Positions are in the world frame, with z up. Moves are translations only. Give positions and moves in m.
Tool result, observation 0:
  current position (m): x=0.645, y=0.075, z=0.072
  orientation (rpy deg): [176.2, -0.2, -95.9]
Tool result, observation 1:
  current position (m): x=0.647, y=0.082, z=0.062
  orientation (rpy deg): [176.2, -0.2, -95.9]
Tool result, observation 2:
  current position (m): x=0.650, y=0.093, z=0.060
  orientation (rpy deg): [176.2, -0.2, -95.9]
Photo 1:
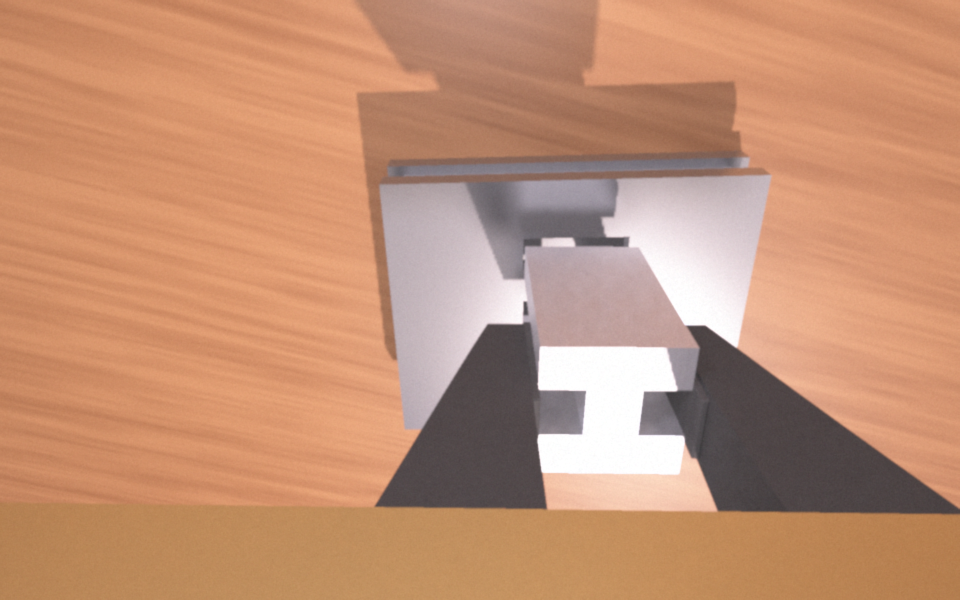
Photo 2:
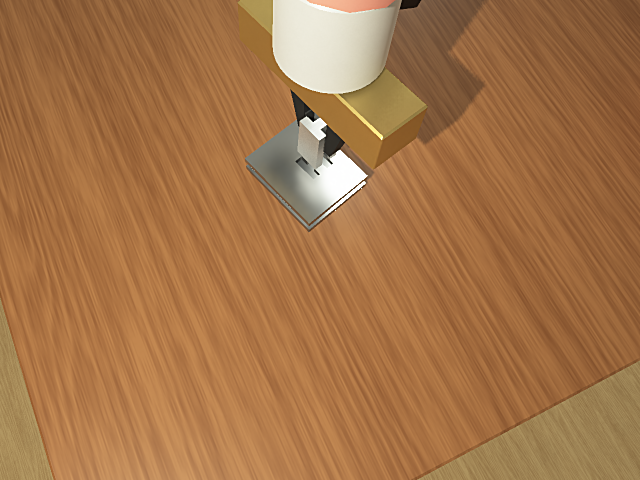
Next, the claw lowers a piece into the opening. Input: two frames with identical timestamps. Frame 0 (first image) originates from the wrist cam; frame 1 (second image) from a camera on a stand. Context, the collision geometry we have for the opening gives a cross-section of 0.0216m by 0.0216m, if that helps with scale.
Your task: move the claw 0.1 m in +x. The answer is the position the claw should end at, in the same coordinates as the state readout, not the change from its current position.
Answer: x=0.750, y=0.093, z=0.060

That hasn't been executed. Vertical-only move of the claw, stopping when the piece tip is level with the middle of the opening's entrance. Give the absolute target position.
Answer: x=0.650, y=0.093, z=0.049

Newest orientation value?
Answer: [176.2, -0.2, -95.9]

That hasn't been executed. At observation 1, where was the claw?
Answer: x=0.647, y=0.082, z=0.062
